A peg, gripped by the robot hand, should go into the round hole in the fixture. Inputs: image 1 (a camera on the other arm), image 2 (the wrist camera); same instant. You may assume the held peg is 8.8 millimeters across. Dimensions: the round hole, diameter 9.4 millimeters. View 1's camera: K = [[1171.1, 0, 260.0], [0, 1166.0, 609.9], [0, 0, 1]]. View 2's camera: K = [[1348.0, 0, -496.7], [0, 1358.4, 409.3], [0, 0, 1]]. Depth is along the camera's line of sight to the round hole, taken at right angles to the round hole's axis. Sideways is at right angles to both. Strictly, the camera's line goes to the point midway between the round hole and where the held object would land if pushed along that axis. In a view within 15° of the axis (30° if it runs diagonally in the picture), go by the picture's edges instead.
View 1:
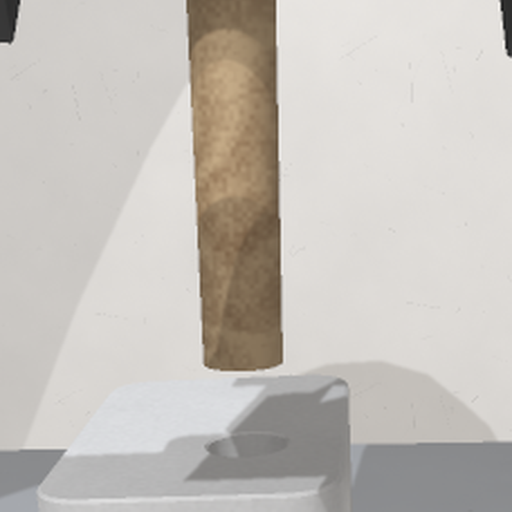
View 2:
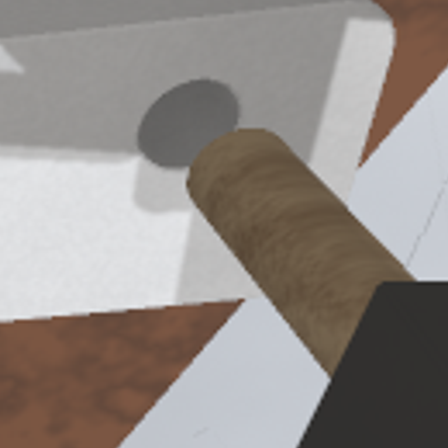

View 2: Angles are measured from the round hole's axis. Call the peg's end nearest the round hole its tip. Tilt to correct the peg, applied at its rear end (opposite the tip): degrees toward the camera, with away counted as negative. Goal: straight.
-2°
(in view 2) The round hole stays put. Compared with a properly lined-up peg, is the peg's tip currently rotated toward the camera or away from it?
The tip is rotated 2° away from the camera.
